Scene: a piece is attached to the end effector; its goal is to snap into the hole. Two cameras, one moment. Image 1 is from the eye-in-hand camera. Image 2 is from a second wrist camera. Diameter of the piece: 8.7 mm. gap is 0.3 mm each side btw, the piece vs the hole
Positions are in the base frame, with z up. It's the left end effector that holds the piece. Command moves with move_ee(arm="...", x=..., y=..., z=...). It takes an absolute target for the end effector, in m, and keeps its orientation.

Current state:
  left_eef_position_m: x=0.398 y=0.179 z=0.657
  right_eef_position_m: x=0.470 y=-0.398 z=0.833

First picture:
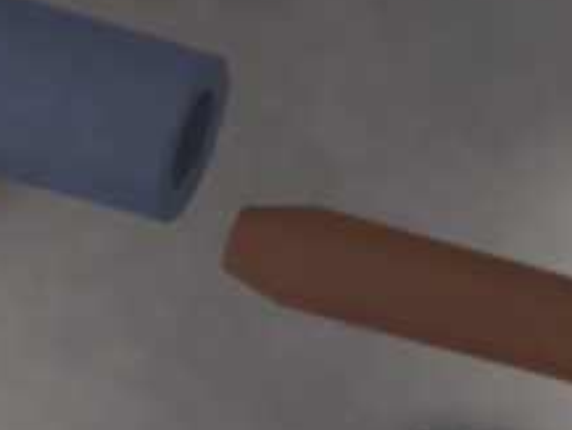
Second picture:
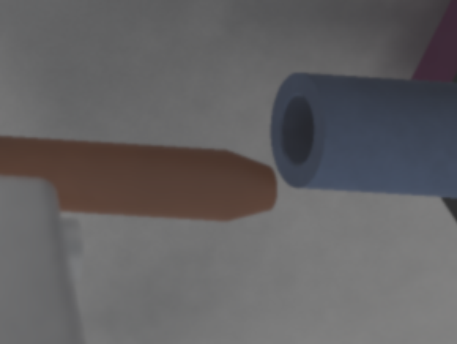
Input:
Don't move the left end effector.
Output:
move_ee(arm="left", x=0.398, y=0.179, z=0.657)
